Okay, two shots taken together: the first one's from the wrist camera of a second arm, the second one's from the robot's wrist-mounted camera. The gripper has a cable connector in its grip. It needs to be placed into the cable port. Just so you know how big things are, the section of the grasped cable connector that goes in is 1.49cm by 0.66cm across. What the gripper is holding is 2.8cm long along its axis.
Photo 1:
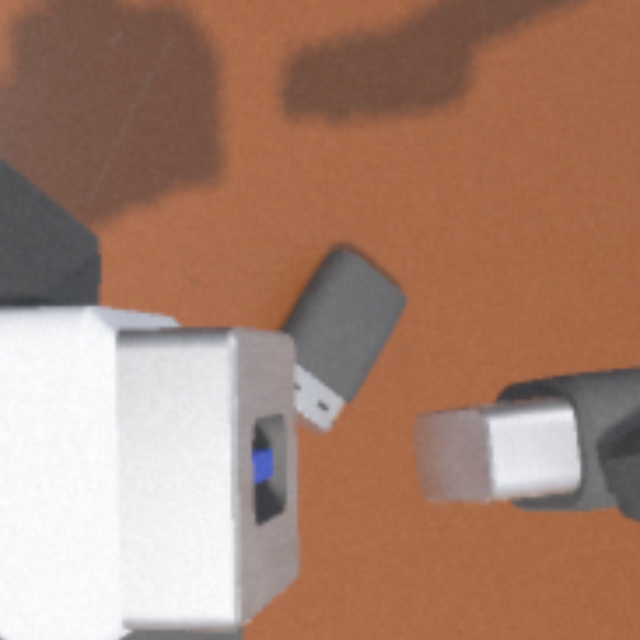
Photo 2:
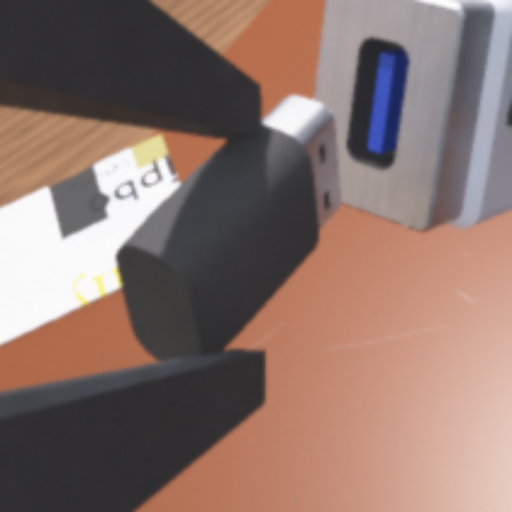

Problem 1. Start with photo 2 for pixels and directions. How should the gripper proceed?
Swing the cable connector's back end 23° up in the image and 7° toward the camera, pivoting on its tip. Roll it 3° counterclockwise, as seen from its back end. Move the cable connector 3.7 mm up in the image and 1.3 mm toward the camera. Then slide it straight in.
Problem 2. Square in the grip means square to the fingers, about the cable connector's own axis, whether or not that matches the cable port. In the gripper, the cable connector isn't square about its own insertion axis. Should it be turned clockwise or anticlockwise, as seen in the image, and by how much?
anticlockwise, 24°
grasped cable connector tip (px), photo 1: (449,456)
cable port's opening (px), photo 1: (270,467)
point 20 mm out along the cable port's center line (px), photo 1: (565,464)
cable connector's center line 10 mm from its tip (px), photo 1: (580,441)
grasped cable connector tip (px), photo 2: (314,153)
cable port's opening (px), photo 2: (377,104)
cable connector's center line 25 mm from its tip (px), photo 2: (177,293)
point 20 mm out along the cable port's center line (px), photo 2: (269,129)
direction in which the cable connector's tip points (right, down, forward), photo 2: [0.52, -0.57, 0.63]
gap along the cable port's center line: 12.1 mm
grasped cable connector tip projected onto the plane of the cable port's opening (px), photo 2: (375,136)
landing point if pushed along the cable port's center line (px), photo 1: (278,457)
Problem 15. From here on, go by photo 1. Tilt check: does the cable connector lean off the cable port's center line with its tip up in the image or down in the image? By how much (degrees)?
down, 6°
